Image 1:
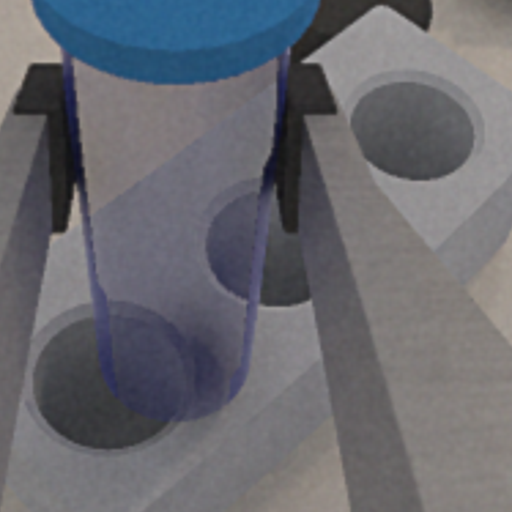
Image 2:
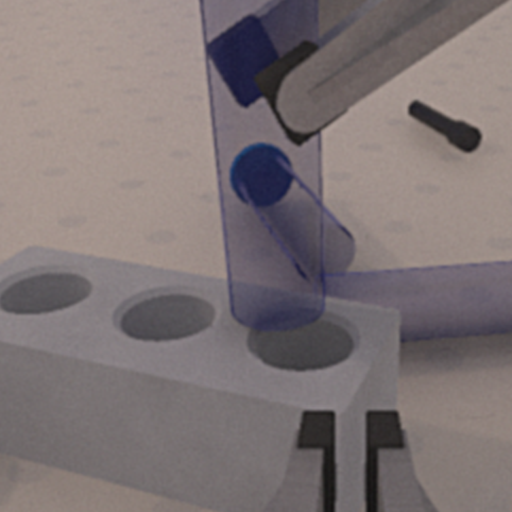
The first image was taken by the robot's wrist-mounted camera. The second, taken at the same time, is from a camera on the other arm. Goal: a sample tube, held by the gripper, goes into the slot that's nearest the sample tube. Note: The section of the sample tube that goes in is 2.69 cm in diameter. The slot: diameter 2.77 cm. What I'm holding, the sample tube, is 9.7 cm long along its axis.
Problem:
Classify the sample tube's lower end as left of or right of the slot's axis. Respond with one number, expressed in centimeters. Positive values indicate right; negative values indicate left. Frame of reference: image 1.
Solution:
1.22

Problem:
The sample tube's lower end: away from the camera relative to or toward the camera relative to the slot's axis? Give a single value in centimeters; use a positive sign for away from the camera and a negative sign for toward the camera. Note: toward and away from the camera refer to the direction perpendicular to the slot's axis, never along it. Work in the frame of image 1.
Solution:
0.14

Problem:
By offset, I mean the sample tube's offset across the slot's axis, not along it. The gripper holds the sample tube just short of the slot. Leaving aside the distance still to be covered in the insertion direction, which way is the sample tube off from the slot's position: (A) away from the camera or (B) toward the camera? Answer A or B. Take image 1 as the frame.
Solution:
A
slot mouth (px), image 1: (107, 375)
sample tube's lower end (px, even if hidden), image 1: (175, 355)
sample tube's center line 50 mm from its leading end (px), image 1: (175, 196)
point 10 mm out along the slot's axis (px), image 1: (104, 351)
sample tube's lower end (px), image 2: (278, 309)
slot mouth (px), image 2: (303, 338)
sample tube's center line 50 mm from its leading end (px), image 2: (267, 137)
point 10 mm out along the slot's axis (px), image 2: (302, 307)
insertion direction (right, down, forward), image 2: [0.00, 0.83, 0.56]
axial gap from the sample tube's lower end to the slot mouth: 0.38 cm
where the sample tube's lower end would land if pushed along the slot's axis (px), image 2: (278, 320)
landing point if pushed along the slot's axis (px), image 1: (175, 365)

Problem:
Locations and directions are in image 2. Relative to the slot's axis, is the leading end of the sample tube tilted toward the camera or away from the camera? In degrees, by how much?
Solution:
0 degrees
